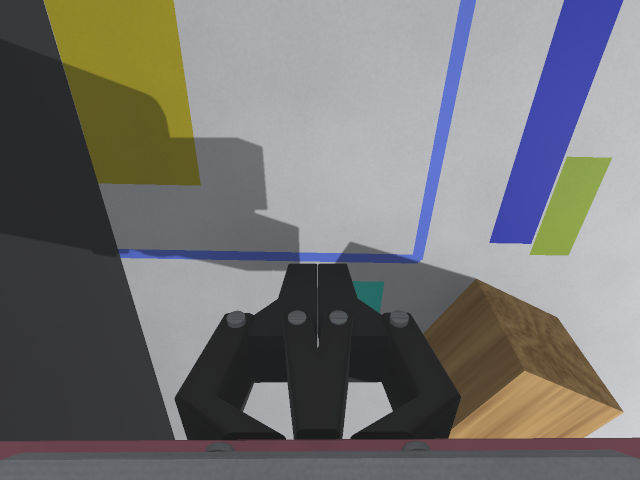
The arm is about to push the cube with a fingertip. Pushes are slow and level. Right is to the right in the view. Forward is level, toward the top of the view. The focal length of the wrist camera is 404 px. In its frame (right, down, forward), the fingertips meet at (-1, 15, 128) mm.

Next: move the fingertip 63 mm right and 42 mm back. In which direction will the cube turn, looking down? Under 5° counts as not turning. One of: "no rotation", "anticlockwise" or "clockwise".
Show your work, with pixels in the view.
The push goes from (317, 285) to (484, 372).
In the view, it goes mostly right.
The center of mass is at (501, 374). Projected to the push's height, it's at (494, 358).
The push's line passes below the center of mass.
Pushing right, below the center of mass, turns it counterclockwise.
Answer: anticlockwise

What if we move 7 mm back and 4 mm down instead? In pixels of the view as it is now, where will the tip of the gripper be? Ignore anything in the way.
(317, 293)

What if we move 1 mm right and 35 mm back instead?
(321, 360)

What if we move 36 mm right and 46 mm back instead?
(413, 379)
